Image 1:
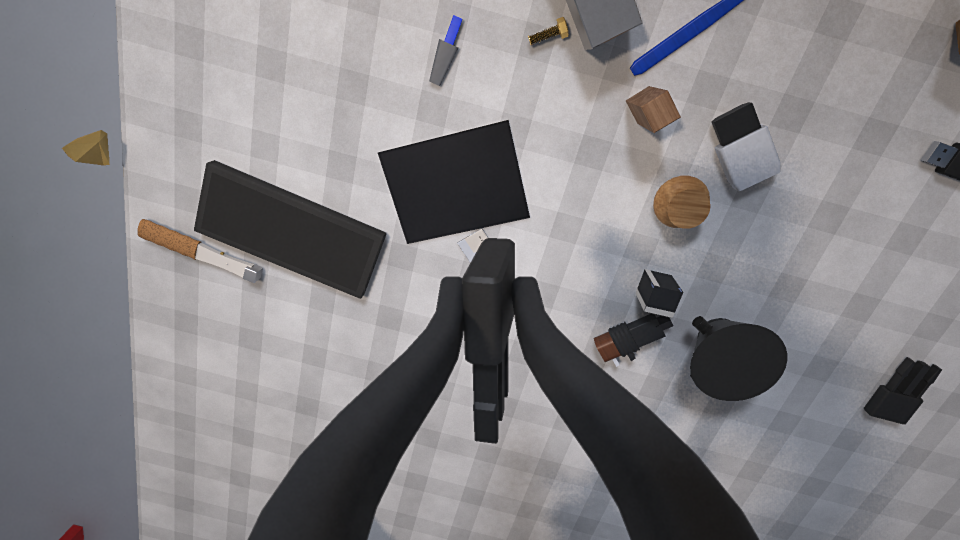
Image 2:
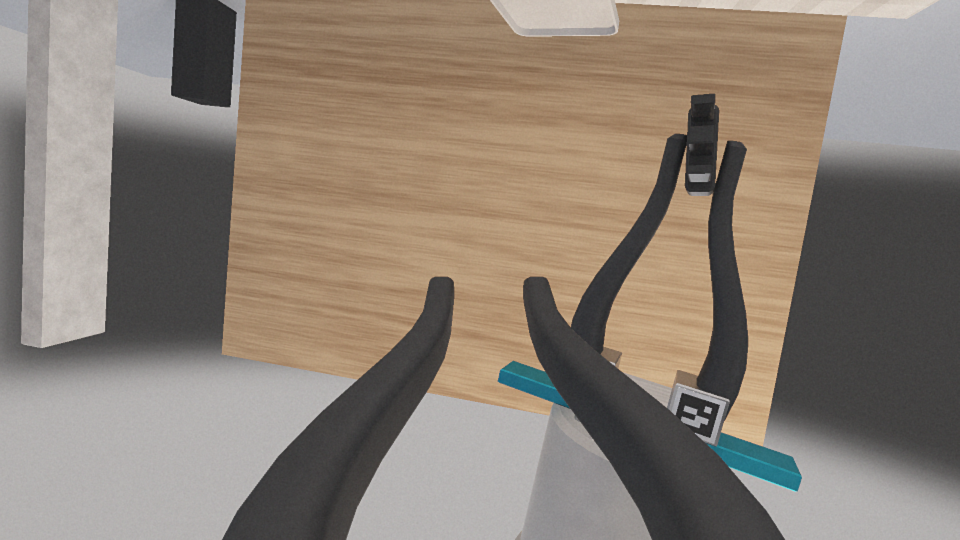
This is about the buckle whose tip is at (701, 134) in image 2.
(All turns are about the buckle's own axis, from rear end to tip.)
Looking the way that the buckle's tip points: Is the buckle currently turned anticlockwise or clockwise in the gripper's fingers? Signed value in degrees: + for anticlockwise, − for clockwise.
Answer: -11

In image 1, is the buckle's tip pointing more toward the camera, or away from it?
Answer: Away

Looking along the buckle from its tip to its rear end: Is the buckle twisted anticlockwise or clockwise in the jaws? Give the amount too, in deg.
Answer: Anticlockwise, 11°

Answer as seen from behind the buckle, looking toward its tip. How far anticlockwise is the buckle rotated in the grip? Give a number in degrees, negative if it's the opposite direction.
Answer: -11
